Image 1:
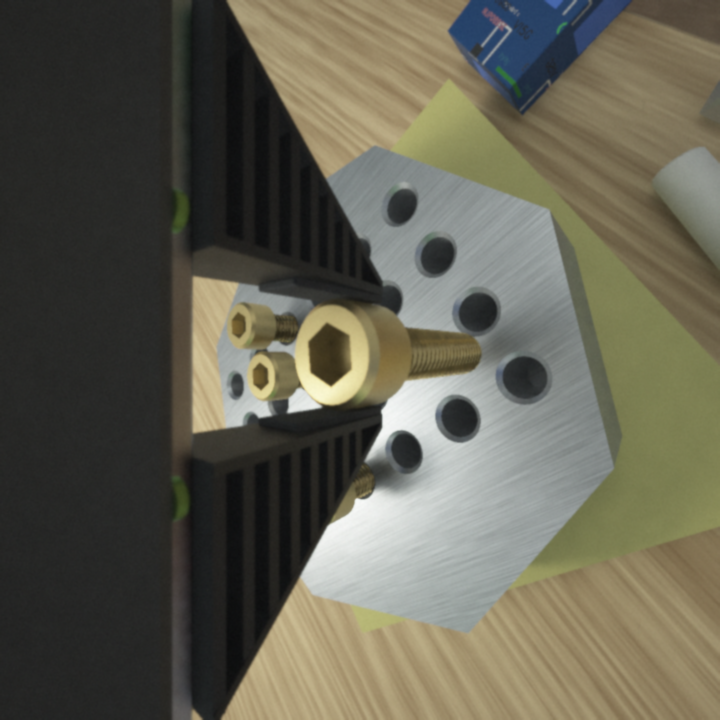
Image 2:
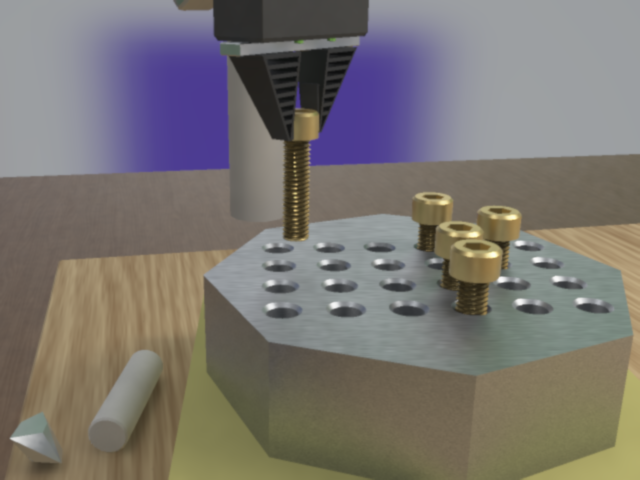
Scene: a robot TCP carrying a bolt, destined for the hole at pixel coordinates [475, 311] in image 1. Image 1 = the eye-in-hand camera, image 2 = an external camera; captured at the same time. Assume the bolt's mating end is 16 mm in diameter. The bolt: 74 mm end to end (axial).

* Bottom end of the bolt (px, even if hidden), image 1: (462, 353)
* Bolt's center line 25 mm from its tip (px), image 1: (432, 353)
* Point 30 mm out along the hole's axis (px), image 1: (443, 303)
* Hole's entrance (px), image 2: (278, 265)
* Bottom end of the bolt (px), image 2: (295, 237)
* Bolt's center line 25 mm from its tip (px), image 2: (296, 196)
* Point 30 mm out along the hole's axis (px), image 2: (279, 215)
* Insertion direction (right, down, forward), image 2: [-0.02, 0.95, 0.31]
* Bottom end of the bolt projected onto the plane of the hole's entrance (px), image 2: (295, 257)
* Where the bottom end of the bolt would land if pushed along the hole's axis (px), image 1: (474, 353)
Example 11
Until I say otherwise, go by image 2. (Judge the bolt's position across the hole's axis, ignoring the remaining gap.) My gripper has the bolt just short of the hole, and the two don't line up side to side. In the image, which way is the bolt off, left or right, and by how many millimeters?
Right, 10 mm
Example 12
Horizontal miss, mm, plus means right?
10 mm
